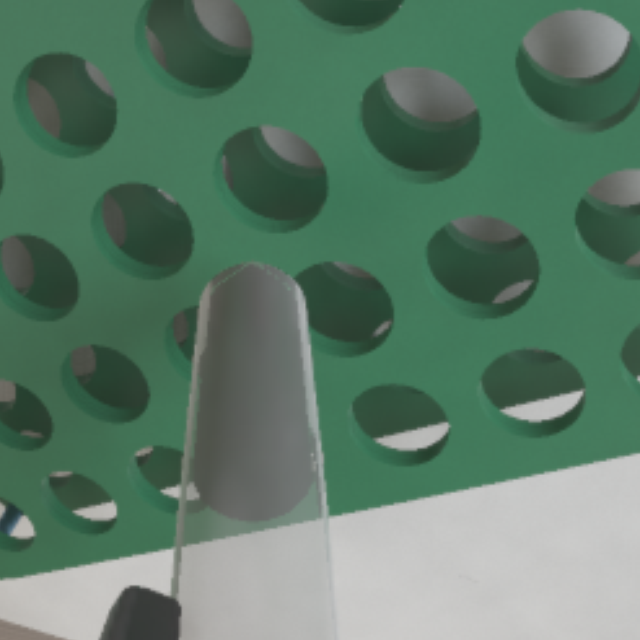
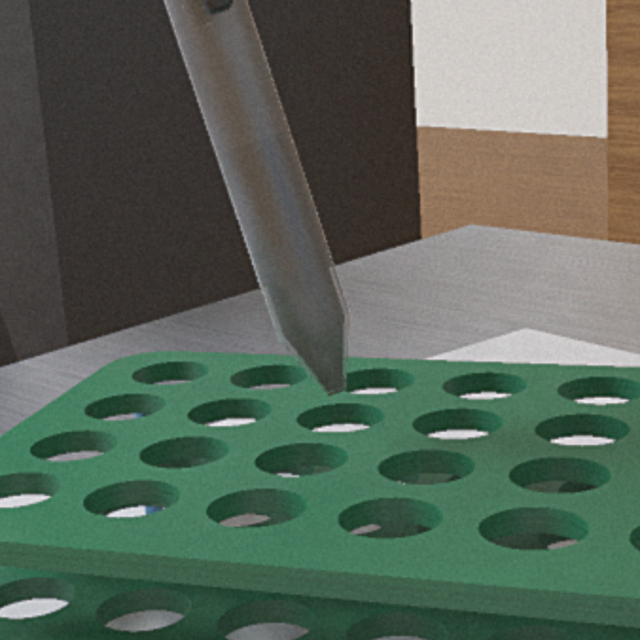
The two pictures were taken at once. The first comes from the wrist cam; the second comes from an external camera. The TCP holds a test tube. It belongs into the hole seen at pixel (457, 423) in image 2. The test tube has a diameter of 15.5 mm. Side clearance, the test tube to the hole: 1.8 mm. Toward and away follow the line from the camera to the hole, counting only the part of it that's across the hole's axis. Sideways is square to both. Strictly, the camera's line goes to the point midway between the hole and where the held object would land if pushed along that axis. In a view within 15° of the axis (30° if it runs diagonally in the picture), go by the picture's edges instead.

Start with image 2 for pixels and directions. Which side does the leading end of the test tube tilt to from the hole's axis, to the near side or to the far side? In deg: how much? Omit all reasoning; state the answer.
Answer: 7 deg to the near side
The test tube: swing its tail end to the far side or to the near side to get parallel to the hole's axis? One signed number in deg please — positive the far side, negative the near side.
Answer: -7
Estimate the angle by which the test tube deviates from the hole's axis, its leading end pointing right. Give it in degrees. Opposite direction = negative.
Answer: 15
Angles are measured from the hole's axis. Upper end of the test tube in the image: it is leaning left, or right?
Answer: left
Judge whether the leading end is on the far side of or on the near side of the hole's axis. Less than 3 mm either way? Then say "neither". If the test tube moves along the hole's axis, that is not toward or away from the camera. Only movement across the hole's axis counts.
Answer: near side
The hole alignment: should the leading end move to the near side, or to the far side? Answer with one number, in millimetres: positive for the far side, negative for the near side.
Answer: 10
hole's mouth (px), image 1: (212, 350)
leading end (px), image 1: (252, 272)
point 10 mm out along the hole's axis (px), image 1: (196, 381)
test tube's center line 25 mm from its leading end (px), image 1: (252, 348)
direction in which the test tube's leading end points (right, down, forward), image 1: [0.00, -0.60, 0.80]
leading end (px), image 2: (336, 392)
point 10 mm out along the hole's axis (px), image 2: (455, 378)
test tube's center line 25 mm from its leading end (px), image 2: (297, 277)
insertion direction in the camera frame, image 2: [0.08, 0.95, 0.29]
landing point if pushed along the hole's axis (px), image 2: (339, 444)
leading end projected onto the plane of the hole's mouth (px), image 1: (270, 239)
